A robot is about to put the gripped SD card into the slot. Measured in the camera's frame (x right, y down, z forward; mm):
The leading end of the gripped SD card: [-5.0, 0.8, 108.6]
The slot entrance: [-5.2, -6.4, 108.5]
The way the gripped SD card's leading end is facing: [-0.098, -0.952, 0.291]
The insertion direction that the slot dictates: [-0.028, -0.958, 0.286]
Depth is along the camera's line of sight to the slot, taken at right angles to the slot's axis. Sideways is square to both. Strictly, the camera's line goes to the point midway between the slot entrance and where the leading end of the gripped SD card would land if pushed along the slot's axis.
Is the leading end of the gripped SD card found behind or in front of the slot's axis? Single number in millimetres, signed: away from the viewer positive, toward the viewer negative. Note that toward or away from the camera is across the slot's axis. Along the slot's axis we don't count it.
2.1

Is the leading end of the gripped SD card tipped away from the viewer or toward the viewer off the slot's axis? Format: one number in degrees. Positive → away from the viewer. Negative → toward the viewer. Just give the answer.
1

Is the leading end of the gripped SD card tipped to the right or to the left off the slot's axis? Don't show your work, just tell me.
Left
